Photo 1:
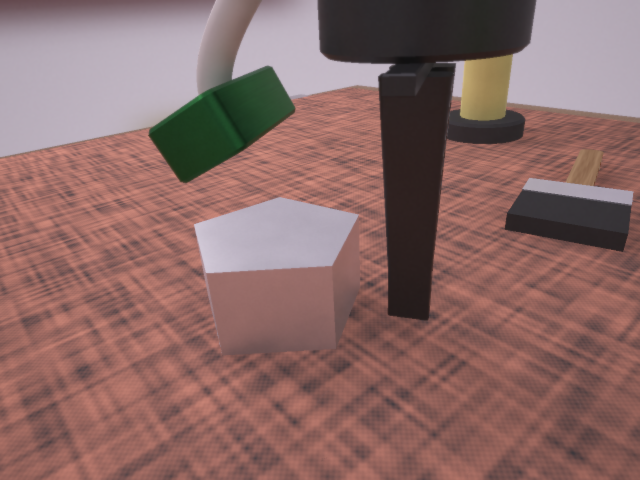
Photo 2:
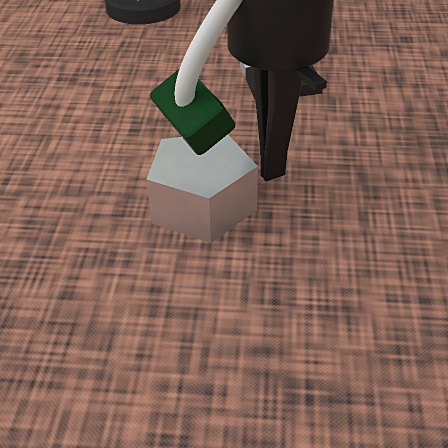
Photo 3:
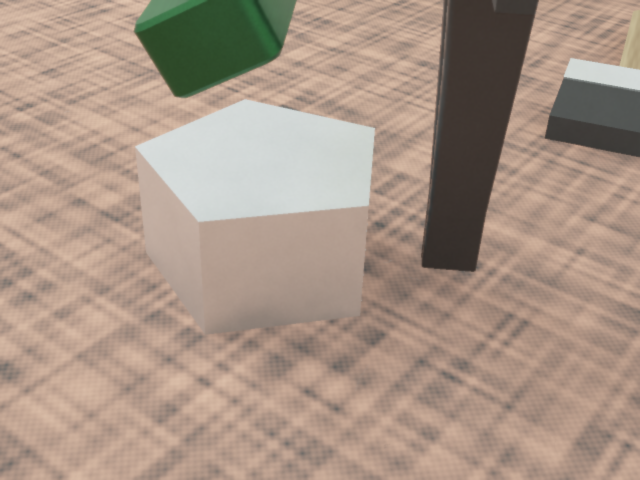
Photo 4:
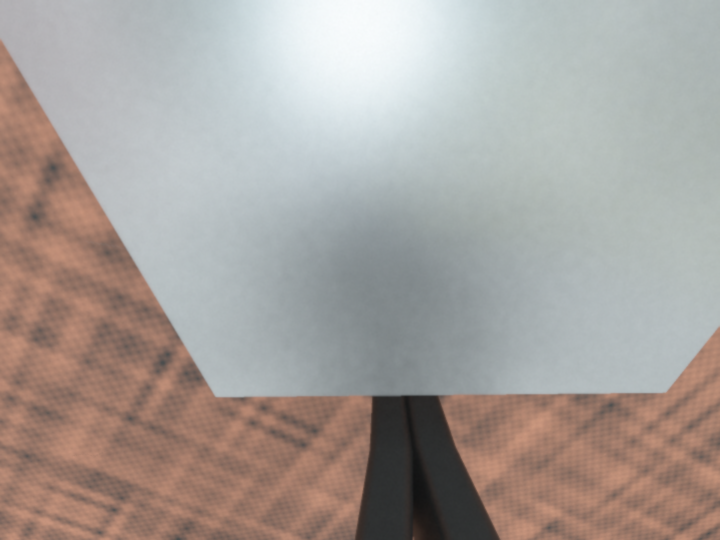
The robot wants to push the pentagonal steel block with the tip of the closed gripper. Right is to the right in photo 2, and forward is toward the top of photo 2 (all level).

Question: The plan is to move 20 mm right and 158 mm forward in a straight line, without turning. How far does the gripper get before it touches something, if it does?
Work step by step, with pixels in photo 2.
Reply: Path of the gripper's tip: (272, 175) to (284, 77)
Height above the table: 7 mm to 7 mm
After 123 mm, a finger hits the paintbrush at (287, 87).
Answer: About 123 mm
